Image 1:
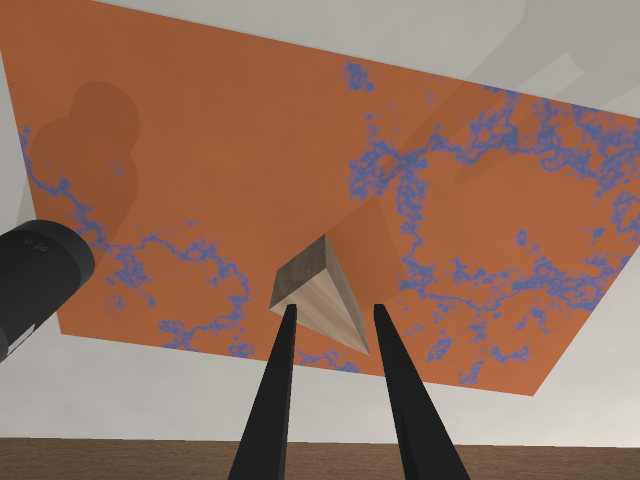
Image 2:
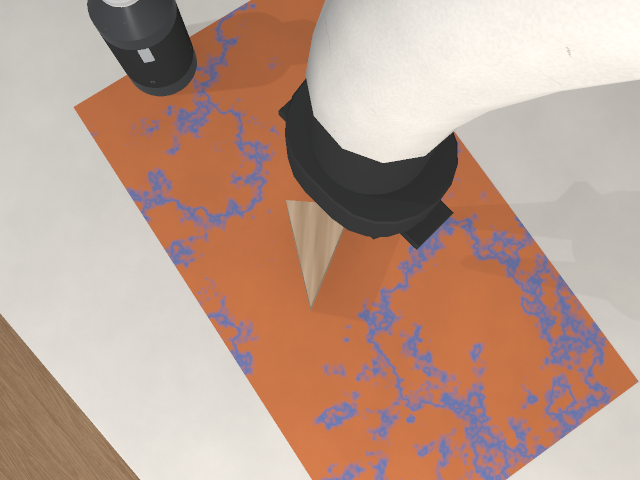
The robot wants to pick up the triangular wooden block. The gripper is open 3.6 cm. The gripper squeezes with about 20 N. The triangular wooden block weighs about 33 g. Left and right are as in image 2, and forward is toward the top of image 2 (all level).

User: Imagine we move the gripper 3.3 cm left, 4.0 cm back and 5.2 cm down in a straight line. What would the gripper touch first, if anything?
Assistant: The triangular wooden block
